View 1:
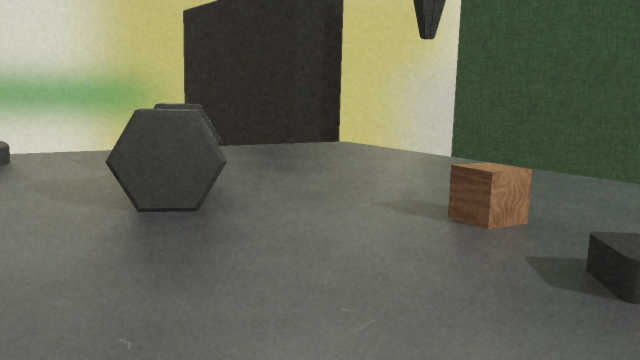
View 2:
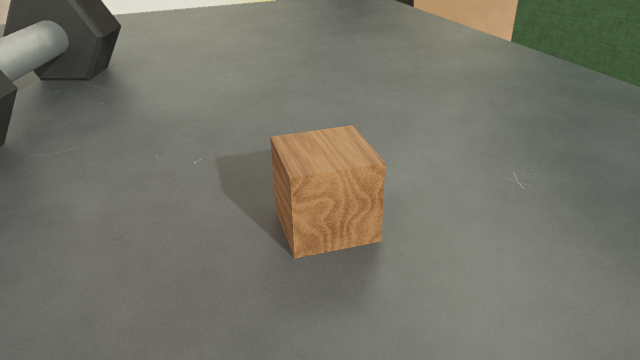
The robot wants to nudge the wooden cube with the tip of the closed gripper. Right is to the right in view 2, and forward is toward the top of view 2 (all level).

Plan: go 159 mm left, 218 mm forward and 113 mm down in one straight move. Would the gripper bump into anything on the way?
Yes.
